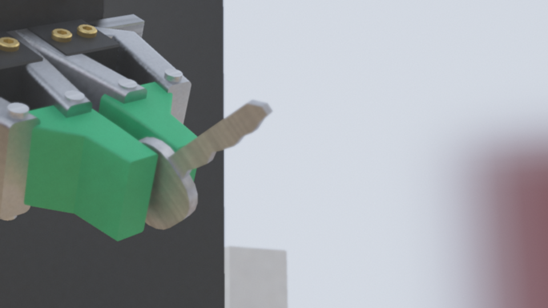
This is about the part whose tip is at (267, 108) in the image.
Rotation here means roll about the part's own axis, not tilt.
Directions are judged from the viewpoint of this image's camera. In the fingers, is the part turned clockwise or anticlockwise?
Anticlockwise

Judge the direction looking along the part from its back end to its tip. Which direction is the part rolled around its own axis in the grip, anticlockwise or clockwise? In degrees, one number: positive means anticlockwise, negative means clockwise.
-12

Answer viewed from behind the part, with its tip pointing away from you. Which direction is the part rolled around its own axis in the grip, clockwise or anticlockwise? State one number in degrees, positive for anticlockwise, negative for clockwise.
-12

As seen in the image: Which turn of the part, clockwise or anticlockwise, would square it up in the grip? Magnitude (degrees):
Clockwise, 12 deg
